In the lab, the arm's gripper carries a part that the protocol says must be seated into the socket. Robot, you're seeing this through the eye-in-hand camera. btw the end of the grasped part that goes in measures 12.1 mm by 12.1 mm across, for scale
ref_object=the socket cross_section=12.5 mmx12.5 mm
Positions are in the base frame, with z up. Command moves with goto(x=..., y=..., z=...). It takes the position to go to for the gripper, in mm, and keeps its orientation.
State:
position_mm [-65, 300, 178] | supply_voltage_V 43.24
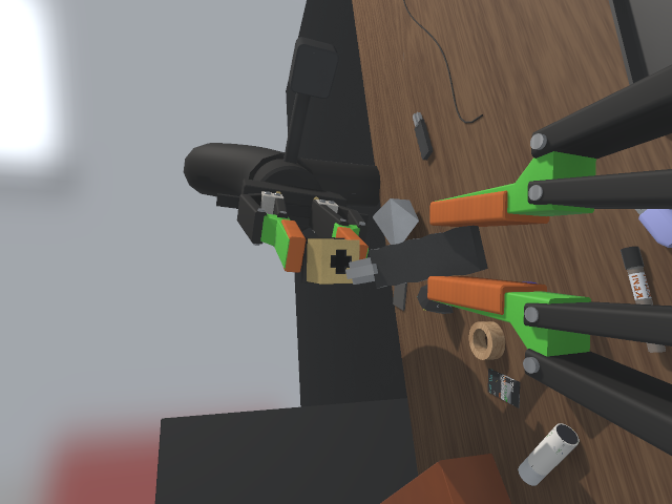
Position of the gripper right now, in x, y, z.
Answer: [-65, 300, 178]
